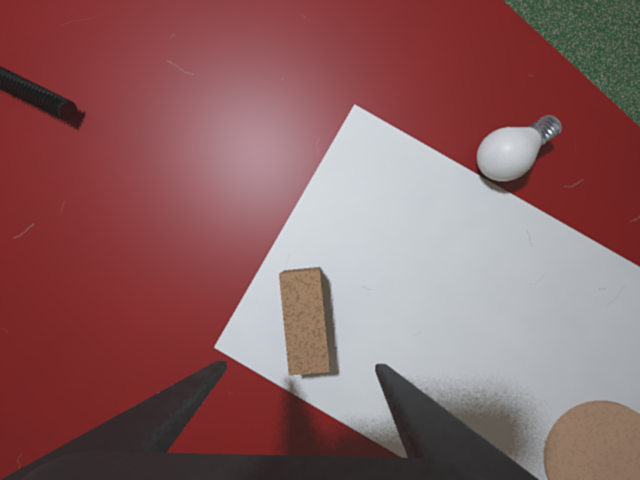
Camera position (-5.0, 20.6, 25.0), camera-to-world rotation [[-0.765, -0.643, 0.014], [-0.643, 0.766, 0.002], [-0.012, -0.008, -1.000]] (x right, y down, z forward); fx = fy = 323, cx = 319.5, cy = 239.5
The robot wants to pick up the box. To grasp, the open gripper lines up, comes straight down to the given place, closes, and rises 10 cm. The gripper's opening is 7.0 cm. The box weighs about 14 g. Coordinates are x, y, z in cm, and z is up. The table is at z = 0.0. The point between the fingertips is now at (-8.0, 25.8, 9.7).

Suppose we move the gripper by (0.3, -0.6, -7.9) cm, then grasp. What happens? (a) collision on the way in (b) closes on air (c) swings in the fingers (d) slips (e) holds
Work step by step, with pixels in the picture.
Open fingertips: (261, 315) and (359, 316)
Their height above the table: 1.8 cm
Way in: clear.
The fingers overlap it by 1.2 cm from their tips.
Width at the pads: 2.8 cm
Once gripped, the pads press on it about 5° from head-on.
Weight: about 14 g
Center of mass: (305, 317), 0.2 cm horizontally from the middle of where it's gripped
The pads can hold that.
Answer: e

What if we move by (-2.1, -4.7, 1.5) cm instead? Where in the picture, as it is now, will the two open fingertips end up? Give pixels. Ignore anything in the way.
(323, 327) and (489, 330)

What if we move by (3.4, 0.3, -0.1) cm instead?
(170, 323) and (316, 326)

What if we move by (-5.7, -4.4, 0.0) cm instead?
(377, 372) and (527, 375)

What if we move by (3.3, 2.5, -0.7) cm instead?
(149, 355) and (290, 358)
